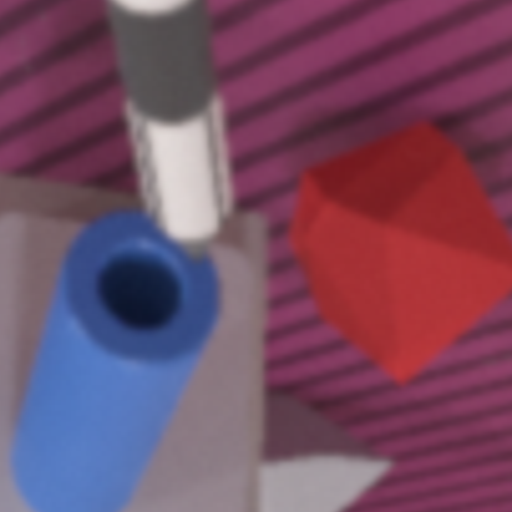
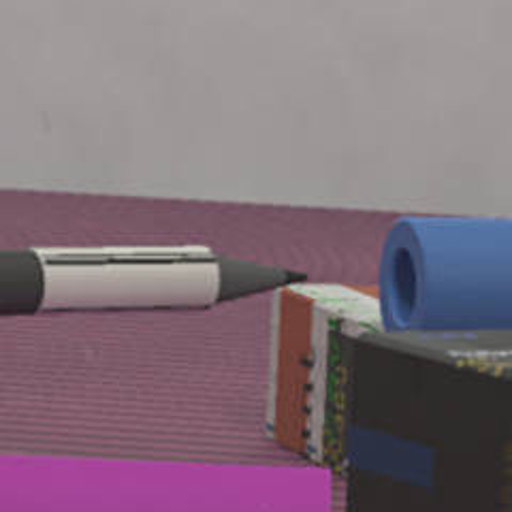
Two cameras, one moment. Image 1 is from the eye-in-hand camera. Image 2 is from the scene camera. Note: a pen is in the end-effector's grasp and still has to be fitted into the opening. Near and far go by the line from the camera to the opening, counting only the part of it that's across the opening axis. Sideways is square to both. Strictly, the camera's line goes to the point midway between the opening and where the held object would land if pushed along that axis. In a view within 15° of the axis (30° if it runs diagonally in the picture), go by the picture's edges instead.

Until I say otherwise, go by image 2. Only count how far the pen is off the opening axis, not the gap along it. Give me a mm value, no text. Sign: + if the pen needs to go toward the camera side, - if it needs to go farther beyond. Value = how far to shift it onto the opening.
4
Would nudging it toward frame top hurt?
Yes
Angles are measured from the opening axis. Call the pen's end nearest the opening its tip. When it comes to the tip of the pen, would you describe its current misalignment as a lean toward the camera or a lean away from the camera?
Away
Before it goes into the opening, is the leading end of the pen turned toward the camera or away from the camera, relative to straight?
away
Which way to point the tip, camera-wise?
Toward the camera.
